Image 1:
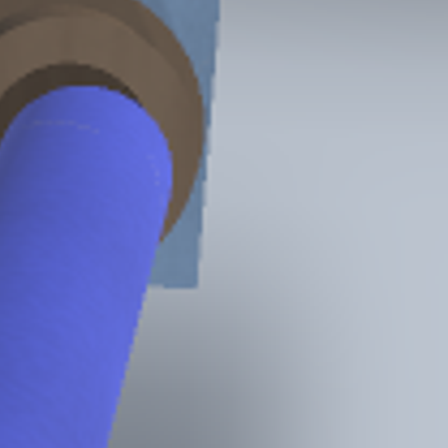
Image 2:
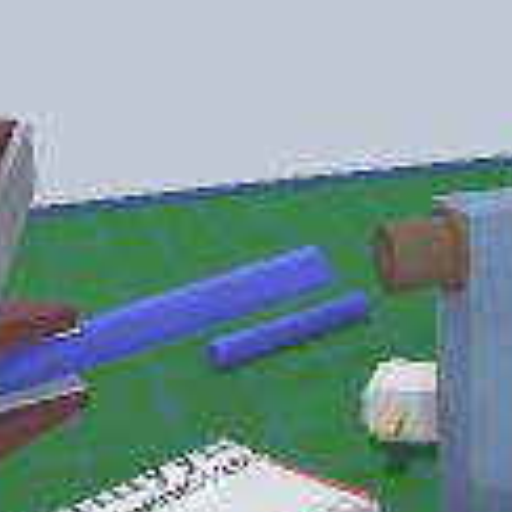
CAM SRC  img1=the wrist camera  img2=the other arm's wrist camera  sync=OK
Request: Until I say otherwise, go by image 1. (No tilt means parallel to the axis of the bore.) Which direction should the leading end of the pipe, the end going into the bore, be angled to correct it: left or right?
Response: left

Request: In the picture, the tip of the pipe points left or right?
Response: right

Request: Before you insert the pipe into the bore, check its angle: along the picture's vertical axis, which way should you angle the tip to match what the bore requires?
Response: Down
